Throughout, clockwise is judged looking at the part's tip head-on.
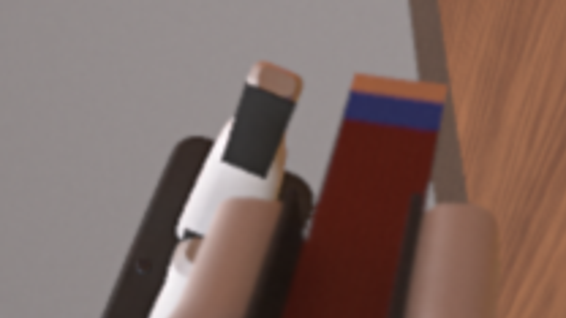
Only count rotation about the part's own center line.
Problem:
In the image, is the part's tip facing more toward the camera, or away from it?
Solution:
away
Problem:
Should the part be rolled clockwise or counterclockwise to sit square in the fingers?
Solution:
clockwise
